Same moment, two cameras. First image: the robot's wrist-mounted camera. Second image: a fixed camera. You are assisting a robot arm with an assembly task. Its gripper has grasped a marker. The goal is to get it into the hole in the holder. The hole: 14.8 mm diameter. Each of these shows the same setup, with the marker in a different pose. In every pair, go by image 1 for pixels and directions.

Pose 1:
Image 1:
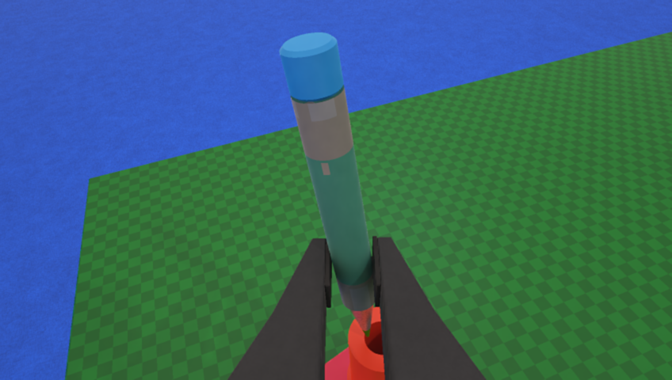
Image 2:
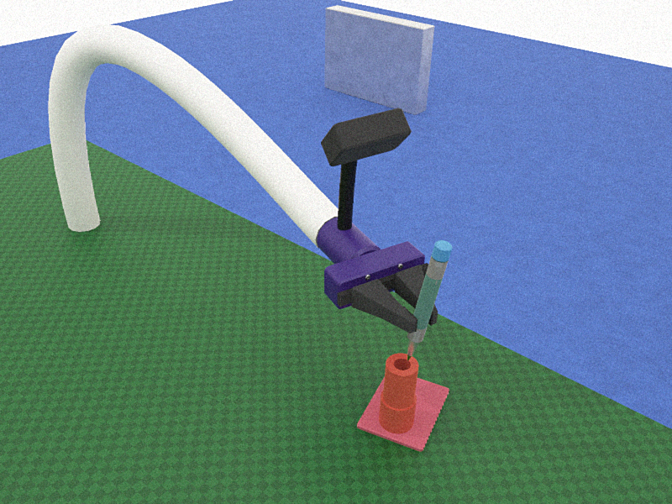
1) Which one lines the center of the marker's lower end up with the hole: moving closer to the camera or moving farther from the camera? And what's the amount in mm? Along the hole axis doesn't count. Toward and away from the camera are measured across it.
farther, 0.5 mm

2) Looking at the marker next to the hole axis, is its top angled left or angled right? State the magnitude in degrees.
left, 6°

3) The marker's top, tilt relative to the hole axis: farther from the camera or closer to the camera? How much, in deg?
farther, 5°
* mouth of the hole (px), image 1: (381, 337)
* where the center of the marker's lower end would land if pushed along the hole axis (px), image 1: (367, 338)
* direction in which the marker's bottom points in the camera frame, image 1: [0.15, 0.77, 0.62]

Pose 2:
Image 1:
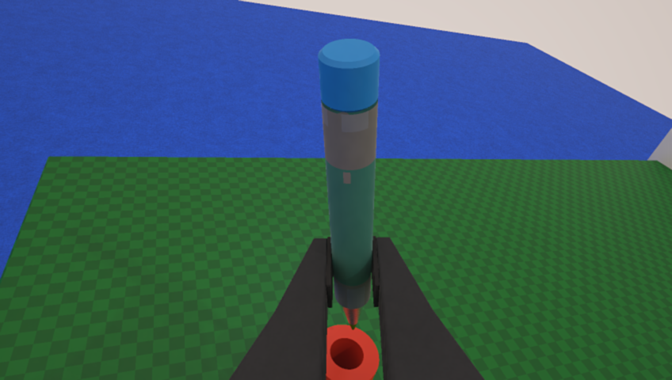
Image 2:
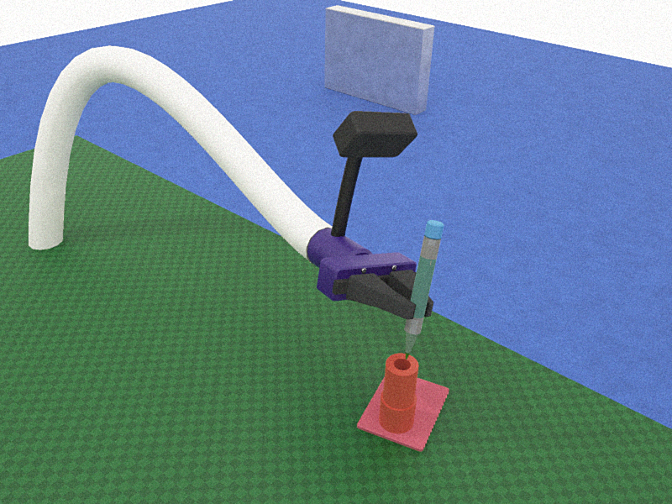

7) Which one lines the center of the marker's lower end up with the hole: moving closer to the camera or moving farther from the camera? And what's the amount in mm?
closer, 5.0 mm

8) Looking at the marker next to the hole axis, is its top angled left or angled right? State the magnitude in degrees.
left, 10°

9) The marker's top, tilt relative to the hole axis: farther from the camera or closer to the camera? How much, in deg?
closer, 12°
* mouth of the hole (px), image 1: (346, 353)
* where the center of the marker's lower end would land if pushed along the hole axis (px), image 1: (347, 342)
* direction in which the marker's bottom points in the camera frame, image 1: [0.03, 0.73, 0.68]

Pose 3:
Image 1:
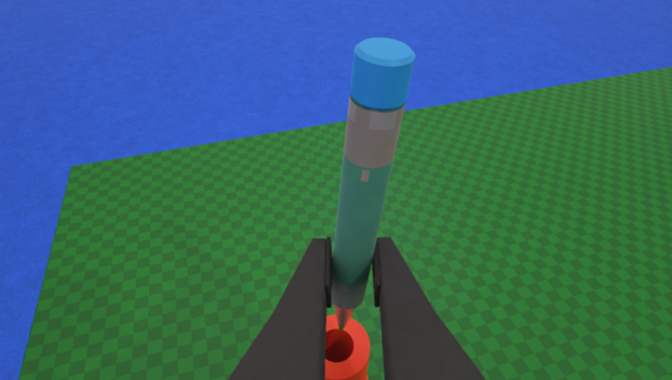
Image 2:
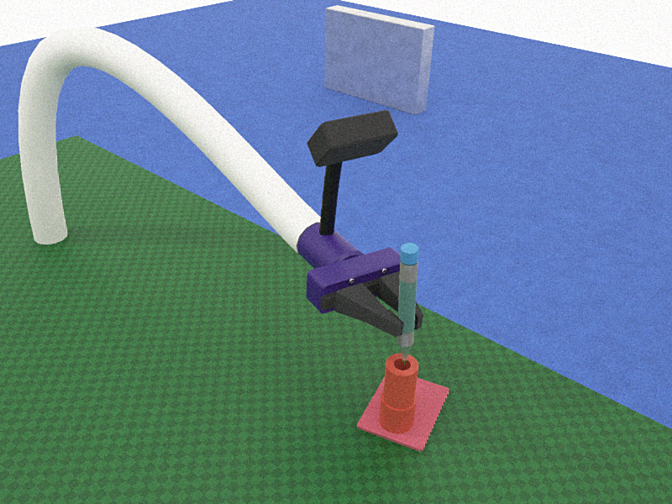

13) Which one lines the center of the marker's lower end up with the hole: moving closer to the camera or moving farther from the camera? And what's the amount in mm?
closer, 4.7 mm

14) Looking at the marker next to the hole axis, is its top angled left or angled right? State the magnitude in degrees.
right, 4°

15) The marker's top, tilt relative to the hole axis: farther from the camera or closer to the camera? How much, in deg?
farther, 1°
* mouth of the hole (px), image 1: (336, 345)
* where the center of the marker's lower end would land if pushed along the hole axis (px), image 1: (340, 334)
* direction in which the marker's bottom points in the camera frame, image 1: [-0.08, 0.74, 0.67]

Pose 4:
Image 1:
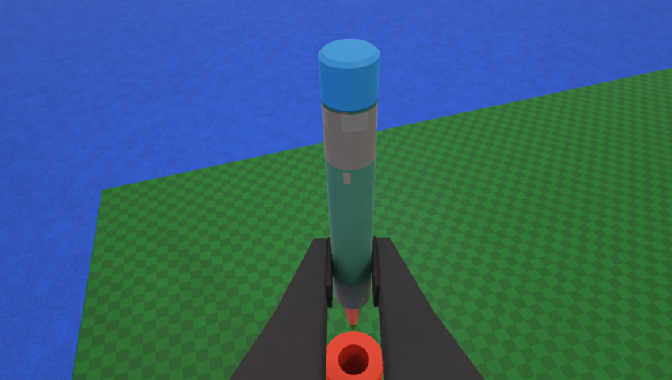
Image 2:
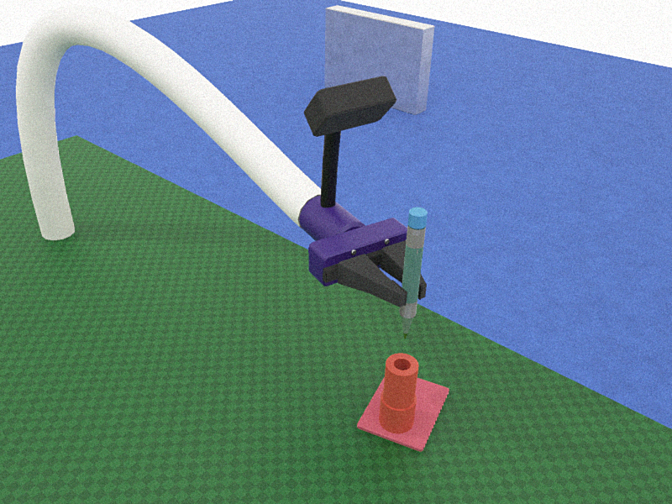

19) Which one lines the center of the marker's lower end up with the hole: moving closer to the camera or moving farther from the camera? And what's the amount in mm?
0.0 mm

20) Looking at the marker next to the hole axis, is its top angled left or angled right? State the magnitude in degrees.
0°

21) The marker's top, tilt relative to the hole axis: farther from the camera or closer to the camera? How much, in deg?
0°
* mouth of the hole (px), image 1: (353, 359)
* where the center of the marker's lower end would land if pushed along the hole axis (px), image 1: (353, 359)
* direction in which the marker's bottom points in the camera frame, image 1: [0.03, 0.73, 0.68]
